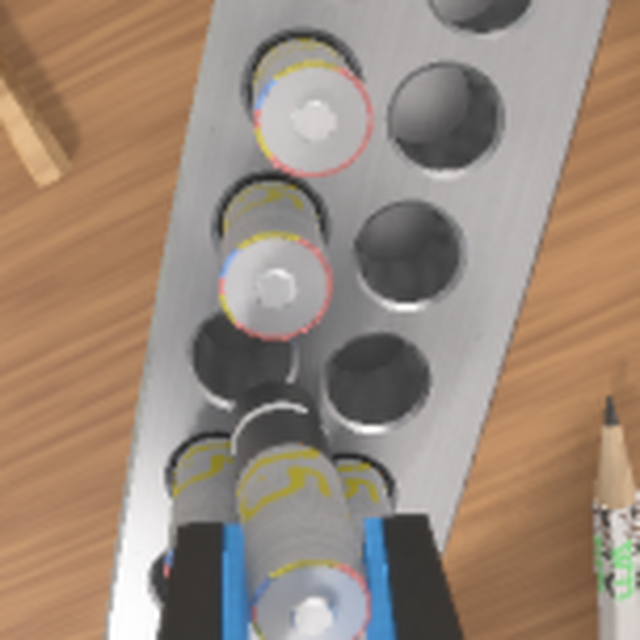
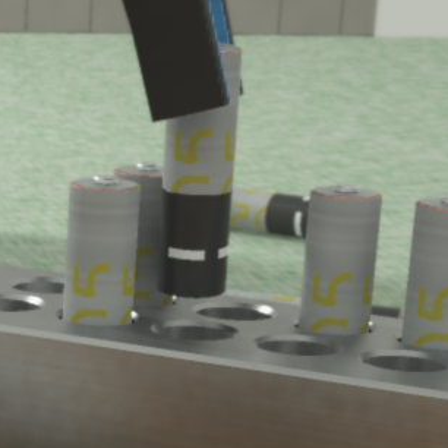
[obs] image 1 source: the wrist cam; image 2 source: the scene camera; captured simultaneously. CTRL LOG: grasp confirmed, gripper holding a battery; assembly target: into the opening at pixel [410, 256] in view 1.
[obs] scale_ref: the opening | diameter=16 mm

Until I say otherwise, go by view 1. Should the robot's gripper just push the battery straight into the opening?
Not yet. Swing the battery's rear end 3 degrees left, pivoting on its leading end. Move the battery 25.9 mm right and 19.9 mm towards the camera. Then guide it straight in.
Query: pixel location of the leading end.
(275, 421)
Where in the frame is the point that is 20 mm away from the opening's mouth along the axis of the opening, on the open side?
(431, 300)
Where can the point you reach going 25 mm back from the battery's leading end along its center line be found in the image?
(290, 502)
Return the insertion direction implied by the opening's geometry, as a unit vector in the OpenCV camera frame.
[-0.10, -0.44, 0.89]
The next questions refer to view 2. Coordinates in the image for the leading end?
(191, 290)
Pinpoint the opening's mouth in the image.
(297, 344)
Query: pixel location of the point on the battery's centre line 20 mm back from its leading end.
(196, 195)
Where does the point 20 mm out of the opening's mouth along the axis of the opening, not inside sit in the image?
(306, 244)
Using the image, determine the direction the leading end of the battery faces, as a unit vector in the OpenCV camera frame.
[-0.01, 0.93, 0.37]
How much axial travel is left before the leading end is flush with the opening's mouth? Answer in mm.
4.6 mm
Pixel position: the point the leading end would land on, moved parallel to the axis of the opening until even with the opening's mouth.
(189, 312)
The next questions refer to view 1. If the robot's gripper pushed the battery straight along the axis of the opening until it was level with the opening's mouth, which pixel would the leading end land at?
(274, 409)
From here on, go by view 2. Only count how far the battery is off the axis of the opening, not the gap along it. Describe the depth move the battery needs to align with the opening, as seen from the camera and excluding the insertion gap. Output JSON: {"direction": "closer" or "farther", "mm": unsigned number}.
{"direction": "closer", "mm": 24.0}
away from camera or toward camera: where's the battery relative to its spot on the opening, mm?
away from camera, 24.0 mm
